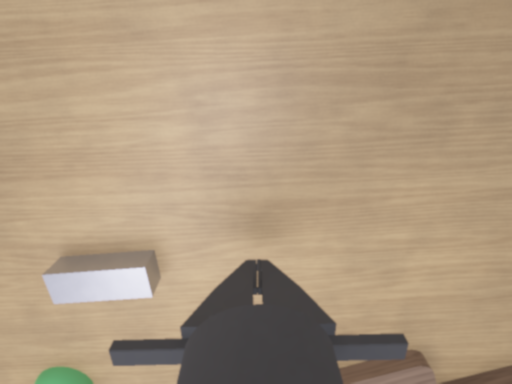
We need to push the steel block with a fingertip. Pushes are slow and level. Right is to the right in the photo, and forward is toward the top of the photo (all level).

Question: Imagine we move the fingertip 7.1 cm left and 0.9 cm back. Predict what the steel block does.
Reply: It slides along with almost no turn.

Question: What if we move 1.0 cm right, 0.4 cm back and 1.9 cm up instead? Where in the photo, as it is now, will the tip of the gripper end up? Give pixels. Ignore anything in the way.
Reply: (275, 288)

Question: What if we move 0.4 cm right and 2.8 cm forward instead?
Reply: (264, 220)

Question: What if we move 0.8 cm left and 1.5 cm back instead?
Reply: (244, 281)

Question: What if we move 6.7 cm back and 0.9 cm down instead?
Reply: (256, 332)
